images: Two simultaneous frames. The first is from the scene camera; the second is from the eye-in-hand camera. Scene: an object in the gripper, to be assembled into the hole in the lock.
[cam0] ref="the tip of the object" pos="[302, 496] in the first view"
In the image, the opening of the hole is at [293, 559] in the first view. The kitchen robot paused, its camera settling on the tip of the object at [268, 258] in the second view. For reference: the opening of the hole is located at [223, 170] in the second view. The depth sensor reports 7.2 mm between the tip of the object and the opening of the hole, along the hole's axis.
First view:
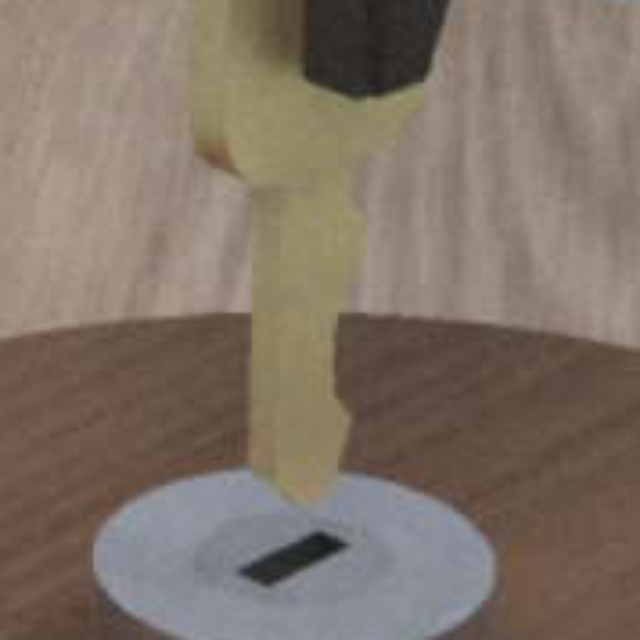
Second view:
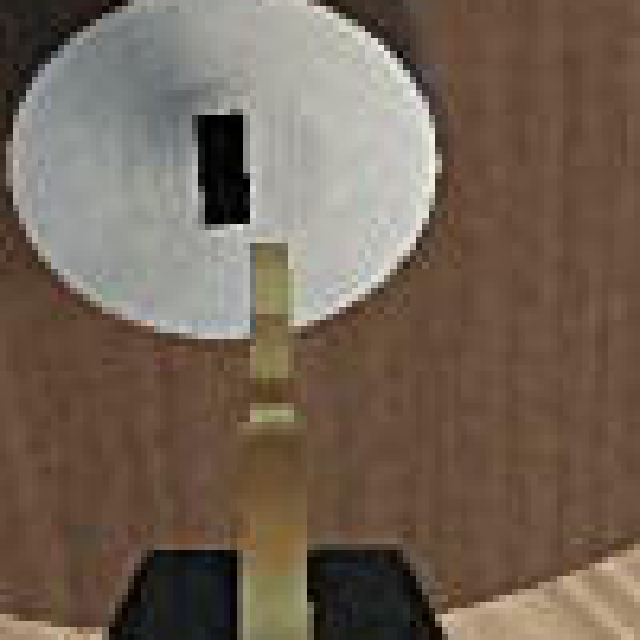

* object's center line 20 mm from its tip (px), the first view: [309, 244]
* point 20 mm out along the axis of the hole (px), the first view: [299, 313]
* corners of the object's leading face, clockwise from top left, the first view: [276, 495], [301, 484], [328, 496], [304, 508]
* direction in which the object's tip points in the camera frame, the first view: [0.00, 0.95, 0.32]
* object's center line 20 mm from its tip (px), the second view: [271, 446]
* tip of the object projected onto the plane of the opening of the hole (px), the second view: [267, 198]
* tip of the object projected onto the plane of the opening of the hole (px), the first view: [300, 584]
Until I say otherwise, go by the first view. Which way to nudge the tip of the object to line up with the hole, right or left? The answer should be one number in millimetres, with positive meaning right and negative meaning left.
-1
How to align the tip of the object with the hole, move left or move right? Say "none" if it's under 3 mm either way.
none
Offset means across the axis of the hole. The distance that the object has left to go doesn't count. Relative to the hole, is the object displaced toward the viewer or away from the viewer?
Toward the viewer
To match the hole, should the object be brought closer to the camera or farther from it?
Farther
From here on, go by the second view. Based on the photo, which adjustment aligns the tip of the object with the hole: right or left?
left
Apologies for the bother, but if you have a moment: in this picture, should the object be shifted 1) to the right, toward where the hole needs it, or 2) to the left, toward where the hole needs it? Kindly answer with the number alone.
2
